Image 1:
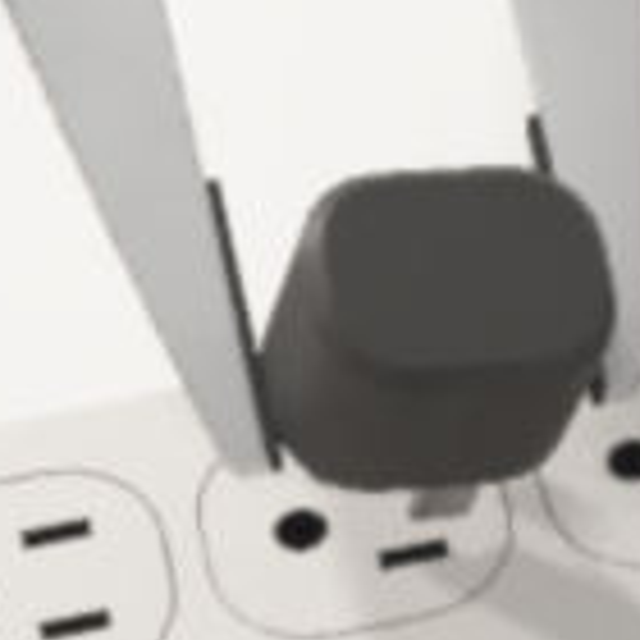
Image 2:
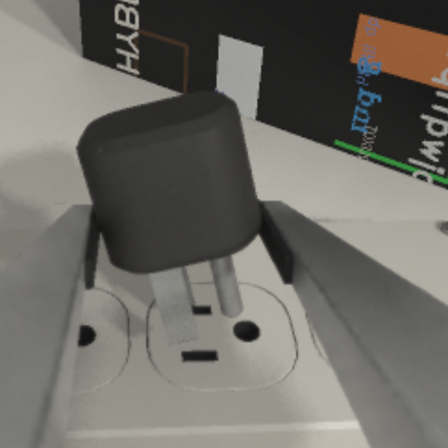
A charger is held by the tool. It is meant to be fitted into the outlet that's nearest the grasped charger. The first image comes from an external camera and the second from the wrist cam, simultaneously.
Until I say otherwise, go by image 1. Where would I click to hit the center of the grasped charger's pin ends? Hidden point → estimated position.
(378, 463)

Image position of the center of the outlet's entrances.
(354, 518)

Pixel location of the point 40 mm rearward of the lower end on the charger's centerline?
(451, 295)

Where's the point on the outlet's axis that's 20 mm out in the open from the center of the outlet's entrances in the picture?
(333, 399)

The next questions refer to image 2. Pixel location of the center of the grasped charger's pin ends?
(206, 318)

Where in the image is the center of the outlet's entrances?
(220, 331)

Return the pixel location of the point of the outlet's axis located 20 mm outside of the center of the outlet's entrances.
(226, 266)

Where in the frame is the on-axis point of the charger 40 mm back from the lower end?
(161, 143)

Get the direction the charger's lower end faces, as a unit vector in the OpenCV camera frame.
[0.24, 0.91, 0.33]

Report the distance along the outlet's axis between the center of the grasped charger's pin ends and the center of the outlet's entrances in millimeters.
6.3 mm

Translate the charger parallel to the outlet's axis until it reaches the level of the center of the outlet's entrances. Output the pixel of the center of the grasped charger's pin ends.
(204, 337)

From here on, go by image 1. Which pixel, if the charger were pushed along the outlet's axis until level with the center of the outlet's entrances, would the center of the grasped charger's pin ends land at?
(385, 500)

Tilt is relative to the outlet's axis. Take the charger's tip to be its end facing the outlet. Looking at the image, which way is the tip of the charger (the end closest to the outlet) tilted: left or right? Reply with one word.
left

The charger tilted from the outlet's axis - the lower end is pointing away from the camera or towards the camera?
away

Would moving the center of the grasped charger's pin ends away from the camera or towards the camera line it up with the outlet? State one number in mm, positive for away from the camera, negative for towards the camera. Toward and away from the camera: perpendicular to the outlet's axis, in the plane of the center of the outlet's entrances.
-1.7

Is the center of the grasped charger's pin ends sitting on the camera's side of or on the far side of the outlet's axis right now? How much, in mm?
far side, 1.7 mm

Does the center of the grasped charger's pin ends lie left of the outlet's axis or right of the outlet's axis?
right

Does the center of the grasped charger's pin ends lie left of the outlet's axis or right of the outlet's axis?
right

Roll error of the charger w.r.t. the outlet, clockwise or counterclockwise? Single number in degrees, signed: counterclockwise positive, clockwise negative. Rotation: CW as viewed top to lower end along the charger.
0

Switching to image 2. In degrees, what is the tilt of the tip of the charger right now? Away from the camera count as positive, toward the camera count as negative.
-14°
